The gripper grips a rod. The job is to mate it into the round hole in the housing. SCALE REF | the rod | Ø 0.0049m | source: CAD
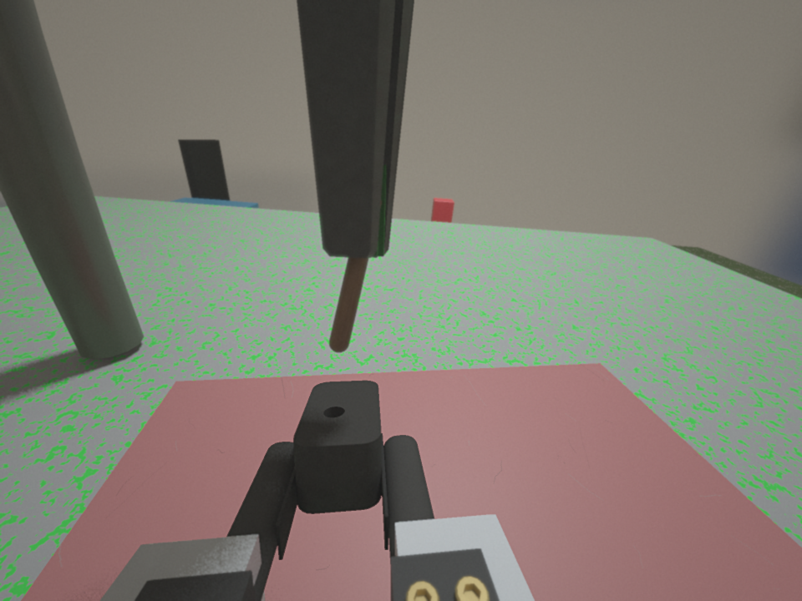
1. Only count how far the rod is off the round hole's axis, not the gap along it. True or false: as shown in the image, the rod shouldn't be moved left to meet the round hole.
False
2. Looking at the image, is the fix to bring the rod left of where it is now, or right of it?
The fix is to bring it left.
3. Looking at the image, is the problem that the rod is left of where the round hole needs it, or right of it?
It's right of it.
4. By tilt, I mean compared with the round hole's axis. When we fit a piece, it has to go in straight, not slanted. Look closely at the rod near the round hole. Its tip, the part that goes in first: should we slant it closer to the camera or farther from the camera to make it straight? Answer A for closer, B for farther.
B
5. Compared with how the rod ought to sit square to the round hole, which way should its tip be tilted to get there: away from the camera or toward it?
Away from the camera
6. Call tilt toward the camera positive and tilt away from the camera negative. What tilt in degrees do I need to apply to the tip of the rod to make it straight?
-7°
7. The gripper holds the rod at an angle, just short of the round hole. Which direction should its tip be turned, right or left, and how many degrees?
Right, 14 degrees
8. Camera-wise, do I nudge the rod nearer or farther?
farther
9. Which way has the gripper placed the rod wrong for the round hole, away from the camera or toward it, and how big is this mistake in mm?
Toward the camera, 16.0 mm.
